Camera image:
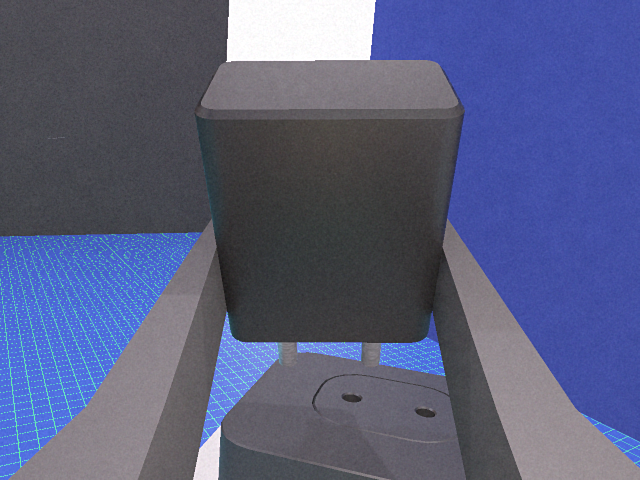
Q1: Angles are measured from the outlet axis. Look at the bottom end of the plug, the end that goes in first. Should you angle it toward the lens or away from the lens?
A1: toward
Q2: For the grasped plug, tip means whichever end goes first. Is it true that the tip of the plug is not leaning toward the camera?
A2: Yes
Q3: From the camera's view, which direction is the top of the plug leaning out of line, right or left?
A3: Left
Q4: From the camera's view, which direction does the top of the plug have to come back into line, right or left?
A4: Right
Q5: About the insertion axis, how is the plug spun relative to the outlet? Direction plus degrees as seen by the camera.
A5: CCW 15°
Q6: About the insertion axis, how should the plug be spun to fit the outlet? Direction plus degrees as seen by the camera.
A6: CW 15°
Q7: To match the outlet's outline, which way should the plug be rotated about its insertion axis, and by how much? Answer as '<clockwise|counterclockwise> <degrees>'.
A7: clockwise 15
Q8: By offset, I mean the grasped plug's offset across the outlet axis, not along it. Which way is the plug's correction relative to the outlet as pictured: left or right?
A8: Right
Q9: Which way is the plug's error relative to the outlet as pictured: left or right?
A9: Left
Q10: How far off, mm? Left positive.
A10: 15.2 mm
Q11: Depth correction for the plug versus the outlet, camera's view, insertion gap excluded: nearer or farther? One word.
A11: farther
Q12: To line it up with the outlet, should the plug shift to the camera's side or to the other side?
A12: the other side
